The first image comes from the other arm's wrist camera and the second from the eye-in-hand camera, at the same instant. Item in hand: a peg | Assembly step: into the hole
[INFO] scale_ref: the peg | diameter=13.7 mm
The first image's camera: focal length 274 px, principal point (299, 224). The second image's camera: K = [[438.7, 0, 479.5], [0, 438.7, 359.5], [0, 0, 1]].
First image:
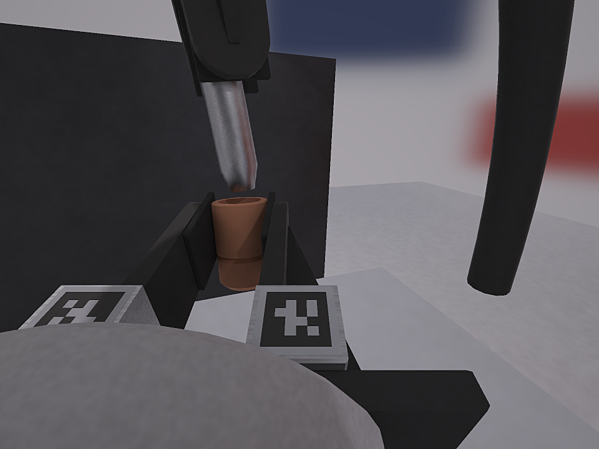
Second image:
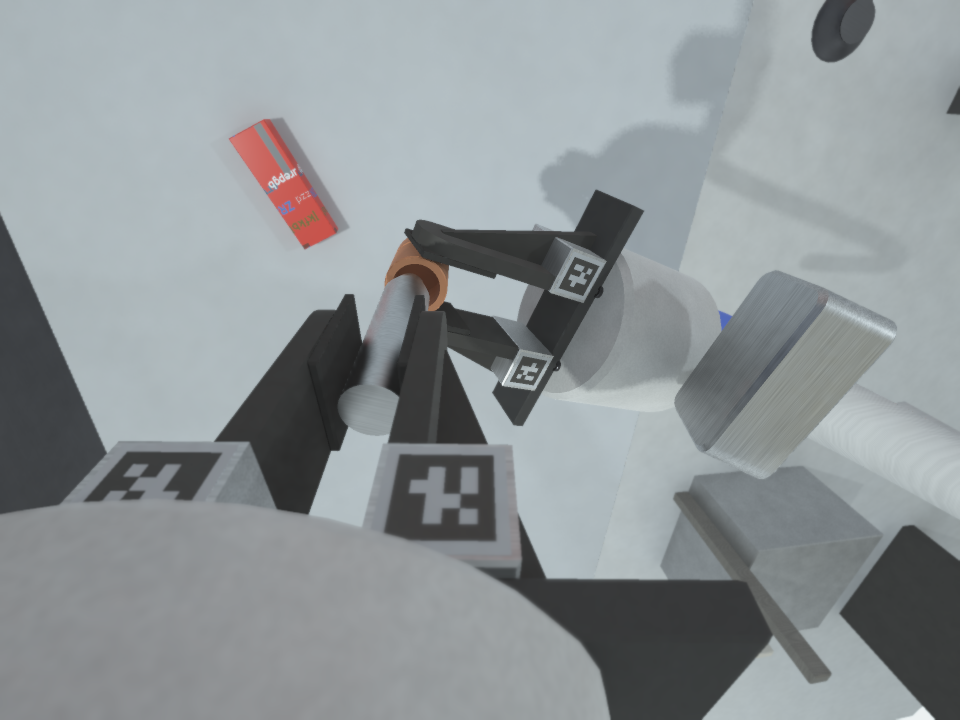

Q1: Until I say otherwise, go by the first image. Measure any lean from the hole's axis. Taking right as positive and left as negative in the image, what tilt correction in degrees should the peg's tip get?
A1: -6°
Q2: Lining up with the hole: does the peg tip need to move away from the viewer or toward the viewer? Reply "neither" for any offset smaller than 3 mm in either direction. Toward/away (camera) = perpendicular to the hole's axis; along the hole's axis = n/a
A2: neither
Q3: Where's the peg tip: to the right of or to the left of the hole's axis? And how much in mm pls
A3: right, 1 mm
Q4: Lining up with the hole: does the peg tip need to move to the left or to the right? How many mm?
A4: left, 1 mm
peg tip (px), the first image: (243, 190)
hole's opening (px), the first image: (240, 200)
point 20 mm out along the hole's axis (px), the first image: (234, 142)
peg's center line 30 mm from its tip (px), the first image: (225, 102)
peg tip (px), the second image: (410, 285)
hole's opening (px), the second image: (416, 287)
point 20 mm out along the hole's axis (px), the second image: (410, 311)
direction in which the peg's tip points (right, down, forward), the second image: [0.00, -0.57, 0.82]
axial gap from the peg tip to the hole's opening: 3 mm
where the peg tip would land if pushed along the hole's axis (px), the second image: (411, 282)
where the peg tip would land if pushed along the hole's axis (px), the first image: (243, 199)
